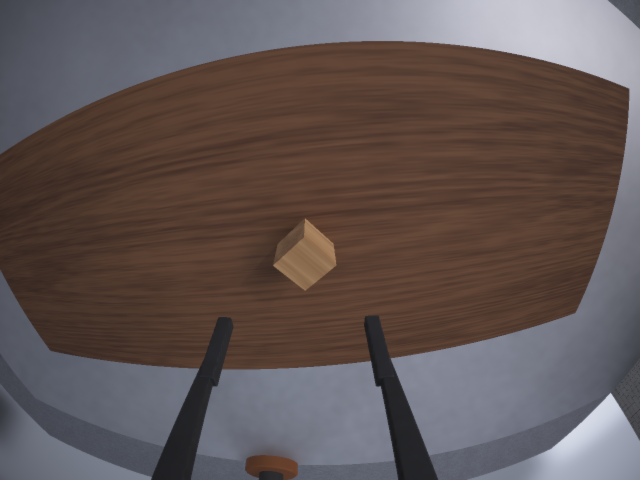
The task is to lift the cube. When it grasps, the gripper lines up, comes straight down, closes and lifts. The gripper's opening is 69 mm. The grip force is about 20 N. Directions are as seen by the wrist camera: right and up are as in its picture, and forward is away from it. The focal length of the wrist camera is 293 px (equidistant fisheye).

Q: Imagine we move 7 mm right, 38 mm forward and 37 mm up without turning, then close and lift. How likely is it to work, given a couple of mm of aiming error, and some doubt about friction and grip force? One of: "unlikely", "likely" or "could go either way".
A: could go either way
